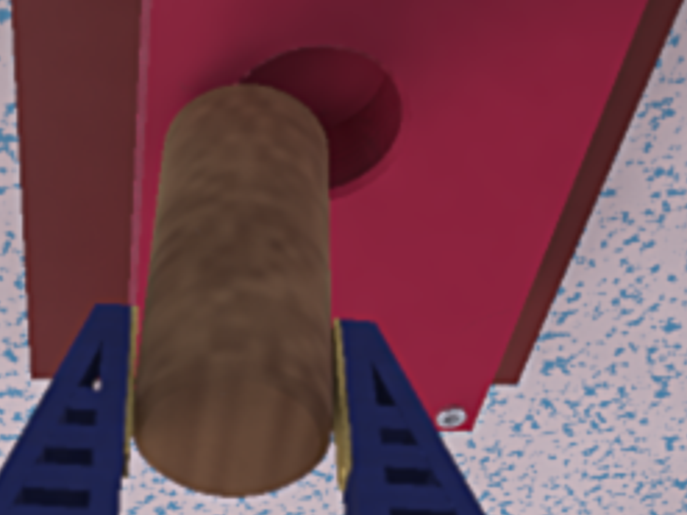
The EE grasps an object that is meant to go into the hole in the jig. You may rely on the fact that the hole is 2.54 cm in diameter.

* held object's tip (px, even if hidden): [245, 150]
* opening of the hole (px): [312, 129]
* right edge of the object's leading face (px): [316, 143]
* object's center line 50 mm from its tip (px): [232, 414]
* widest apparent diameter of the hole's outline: 183 px
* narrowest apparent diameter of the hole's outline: 143 px
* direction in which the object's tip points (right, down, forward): [0.06, -0.76, 0.65]
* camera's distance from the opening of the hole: 18.3 cm
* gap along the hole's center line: 3.2 mm
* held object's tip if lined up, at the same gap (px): [314, 144]
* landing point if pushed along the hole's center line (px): [244, 135]
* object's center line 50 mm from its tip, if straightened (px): [274, 436]
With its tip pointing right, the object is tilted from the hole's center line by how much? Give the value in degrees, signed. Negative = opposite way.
5
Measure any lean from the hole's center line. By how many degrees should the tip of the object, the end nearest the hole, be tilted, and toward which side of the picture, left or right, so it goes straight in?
5° to the left
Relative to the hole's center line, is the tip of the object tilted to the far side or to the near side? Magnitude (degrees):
far side, 5 degrees
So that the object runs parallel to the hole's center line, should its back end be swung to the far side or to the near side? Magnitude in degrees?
far side, 5 degrees
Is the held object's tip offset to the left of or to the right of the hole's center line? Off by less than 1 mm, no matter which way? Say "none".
left
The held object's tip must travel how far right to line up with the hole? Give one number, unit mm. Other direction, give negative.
9.6
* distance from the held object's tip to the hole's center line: 9.6 mm
